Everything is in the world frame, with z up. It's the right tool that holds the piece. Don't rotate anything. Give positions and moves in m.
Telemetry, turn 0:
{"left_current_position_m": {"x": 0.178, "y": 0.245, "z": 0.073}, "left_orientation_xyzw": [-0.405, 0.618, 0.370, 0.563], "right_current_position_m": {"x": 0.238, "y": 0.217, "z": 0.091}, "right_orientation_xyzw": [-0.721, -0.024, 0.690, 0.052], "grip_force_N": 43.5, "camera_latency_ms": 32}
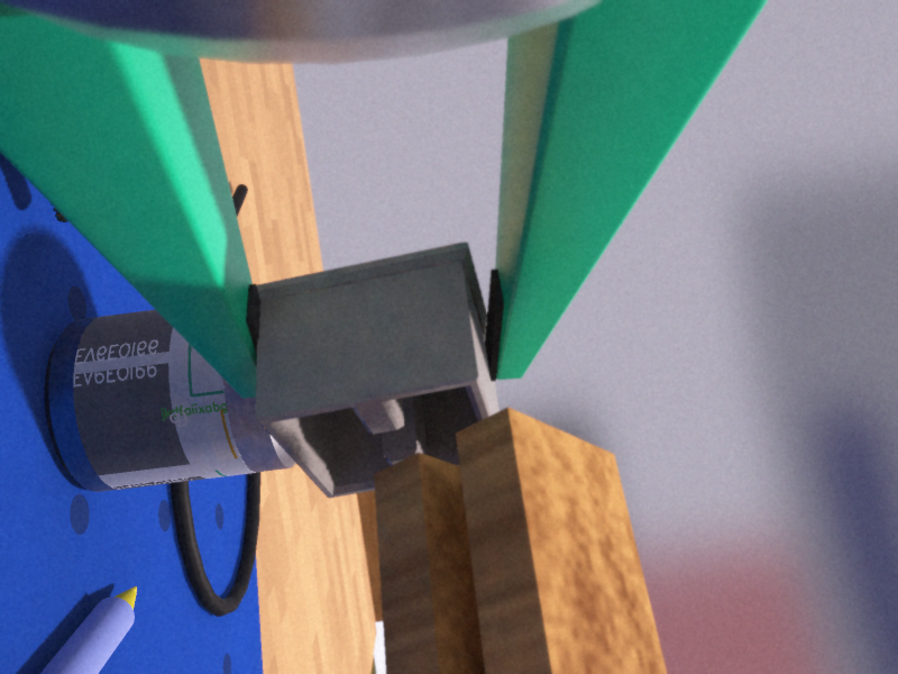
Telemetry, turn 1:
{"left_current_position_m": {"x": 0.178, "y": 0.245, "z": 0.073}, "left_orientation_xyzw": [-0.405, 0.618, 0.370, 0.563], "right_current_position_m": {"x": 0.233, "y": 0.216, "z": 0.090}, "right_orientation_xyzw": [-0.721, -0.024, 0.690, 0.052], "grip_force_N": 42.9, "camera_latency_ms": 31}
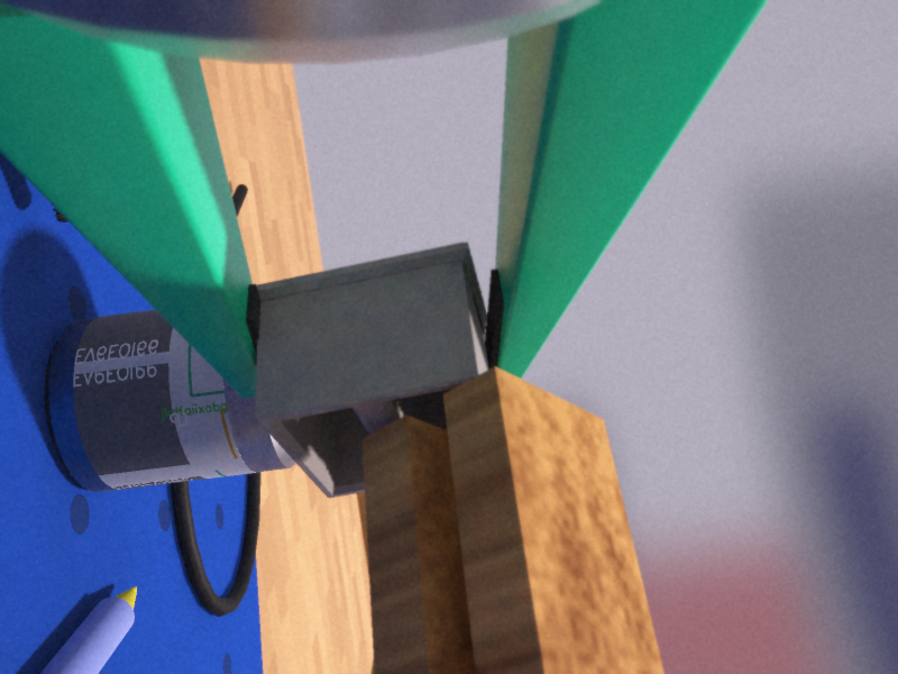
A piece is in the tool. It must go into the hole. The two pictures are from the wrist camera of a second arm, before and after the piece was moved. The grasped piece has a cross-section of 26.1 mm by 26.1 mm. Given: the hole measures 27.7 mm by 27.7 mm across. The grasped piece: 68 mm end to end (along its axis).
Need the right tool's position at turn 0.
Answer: {"x": 0.238, "y": 0.217, "z": 0.091}
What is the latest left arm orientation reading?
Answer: [-0.405, 0.618, 0.370, 0.563]
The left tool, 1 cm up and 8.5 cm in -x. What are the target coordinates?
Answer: {"x": 0.093, "y": 0.245, "z": 0.083}
